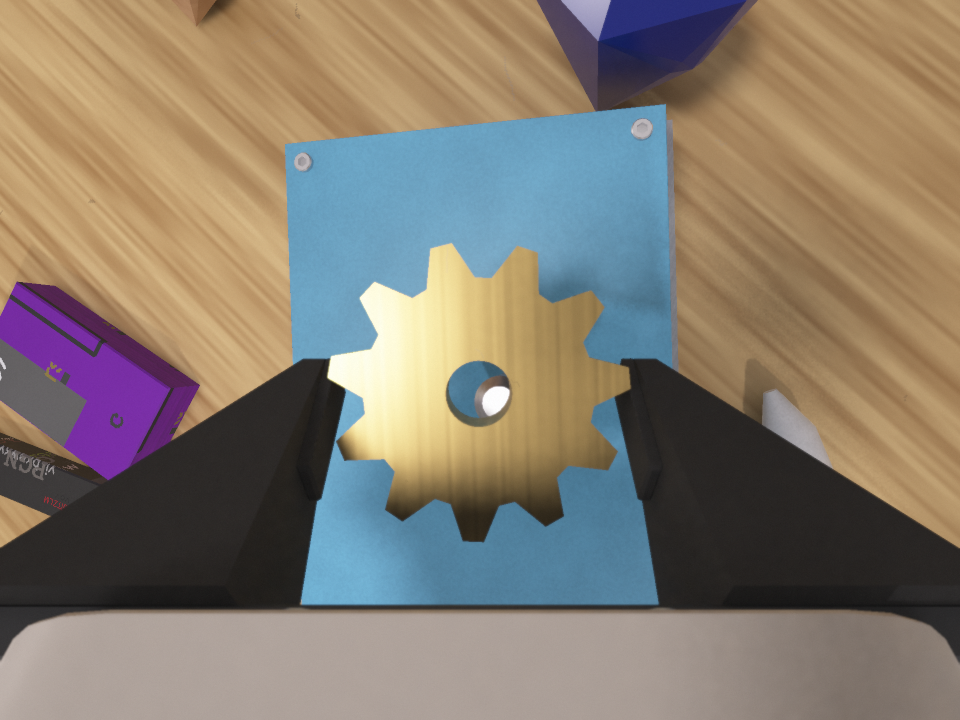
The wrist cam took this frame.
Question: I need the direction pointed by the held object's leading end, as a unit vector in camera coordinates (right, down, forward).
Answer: [0.00, -0.06, 1.00]

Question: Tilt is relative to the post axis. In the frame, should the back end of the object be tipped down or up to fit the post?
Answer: up

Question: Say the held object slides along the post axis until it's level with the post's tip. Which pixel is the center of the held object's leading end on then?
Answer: [485, 385]

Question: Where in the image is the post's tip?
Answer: [499, 403]

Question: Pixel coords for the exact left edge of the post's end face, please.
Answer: [482, 403]

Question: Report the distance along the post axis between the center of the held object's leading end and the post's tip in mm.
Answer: Unclear when looking along the axis: roughly 3 to 15 mm. A side view would settle it.

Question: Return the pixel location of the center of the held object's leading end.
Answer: [479, 387]

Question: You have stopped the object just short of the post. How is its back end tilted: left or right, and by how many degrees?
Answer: Right, 11°

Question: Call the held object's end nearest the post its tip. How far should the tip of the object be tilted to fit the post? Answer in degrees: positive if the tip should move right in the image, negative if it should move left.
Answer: +11°

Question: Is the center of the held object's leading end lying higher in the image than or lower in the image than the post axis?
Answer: Higher
